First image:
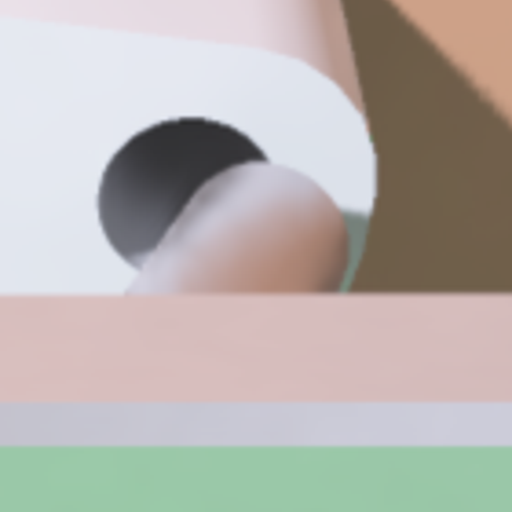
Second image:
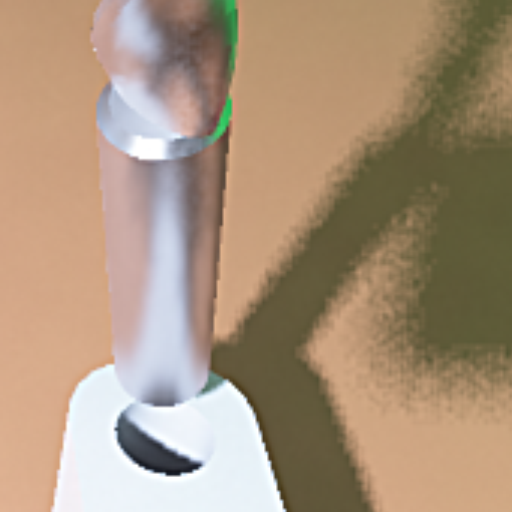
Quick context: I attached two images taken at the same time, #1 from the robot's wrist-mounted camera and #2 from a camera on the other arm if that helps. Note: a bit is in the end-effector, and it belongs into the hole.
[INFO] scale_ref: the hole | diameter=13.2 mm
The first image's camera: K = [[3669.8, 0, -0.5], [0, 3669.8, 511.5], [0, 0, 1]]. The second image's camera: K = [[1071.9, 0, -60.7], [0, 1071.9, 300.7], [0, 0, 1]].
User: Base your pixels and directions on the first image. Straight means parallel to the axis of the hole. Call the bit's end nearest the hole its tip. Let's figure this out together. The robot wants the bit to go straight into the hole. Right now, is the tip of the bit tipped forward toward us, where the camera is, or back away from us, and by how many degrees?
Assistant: Back away from us, 15 degrees.

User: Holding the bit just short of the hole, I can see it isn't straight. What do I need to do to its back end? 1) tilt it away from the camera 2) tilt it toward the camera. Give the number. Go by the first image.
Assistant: 1

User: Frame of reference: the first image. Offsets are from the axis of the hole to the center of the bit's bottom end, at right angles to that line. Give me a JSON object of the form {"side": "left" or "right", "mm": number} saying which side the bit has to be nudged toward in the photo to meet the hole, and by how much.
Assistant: {"side": "left", "mm": 5}

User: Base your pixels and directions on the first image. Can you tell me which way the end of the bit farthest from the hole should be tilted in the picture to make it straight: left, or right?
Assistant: Right
